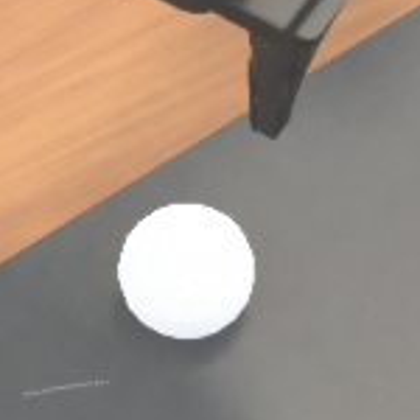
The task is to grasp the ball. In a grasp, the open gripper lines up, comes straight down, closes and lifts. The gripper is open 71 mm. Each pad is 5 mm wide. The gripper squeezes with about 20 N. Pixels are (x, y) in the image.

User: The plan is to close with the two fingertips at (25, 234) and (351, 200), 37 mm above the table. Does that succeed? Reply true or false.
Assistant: false
